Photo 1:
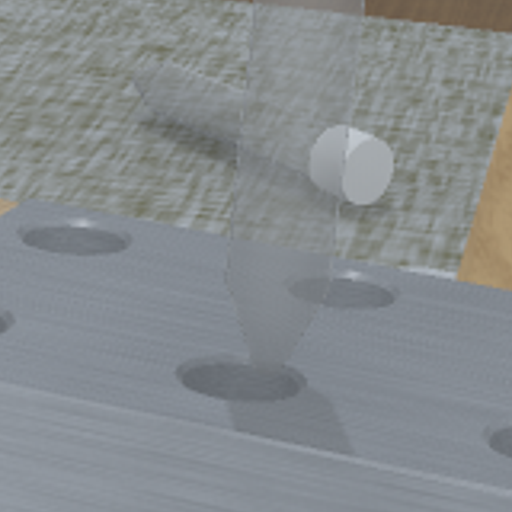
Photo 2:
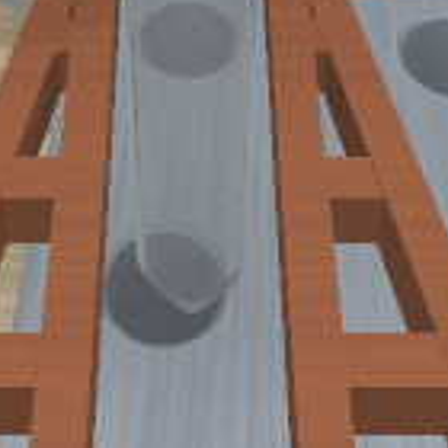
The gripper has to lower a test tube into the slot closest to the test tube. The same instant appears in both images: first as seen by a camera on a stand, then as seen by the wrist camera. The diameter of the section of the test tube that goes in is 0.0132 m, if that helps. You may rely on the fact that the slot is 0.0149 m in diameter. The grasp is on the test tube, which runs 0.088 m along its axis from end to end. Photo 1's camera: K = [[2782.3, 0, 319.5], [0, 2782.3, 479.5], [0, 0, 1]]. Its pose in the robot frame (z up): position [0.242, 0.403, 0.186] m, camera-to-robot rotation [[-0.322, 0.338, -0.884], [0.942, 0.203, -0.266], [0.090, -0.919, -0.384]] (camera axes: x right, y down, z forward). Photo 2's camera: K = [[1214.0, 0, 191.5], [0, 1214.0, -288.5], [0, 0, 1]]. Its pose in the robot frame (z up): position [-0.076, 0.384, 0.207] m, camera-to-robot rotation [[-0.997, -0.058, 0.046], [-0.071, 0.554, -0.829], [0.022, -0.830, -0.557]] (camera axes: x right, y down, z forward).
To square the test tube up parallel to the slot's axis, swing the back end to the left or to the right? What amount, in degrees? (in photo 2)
1.2° right

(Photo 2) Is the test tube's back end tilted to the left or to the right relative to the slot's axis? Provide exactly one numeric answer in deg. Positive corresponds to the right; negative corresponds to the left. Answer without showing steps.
-1.2

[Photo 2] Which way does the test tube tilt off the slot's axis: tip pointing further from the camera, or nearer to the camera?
Further

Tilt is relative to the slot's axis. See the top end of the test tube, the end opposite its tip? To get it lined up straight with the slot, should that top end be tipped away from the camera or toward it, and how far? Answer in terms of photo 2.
Away from the camera, 1.8 degrees.

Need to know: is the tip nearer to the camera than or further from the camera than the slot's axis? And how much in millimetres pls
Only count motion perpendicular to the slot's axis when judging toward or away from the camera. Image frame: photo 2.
2 mm nearer

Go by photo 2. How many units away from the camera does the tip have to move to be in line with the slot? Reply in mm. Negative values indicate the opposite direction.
+2

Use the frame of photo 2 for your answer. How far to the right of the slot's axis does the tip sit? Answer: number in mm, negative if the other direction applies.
+4

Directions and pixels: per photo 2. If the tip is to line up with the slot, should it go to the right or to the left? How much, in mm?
4 mm left
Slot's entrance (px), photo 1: [241, 377]
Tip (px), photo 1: [267, 370]
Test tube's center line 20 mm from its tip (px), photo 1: [284, 221]
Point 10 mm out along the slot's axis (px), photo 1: [247, 302]
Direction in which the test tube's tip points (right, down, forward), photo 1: [-0.11, 0.91, 0.41]
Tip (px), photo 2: [192, 299]
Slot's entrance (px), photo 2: [163, 282]
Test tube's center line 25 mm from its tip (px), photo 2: [192, 181]
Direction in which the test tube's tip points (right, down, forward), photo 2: [0.00, 0.81, 0.58]
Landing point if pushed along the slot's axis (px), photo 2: [192, 300]
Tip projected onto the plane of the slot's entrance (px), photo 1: [267, 372]
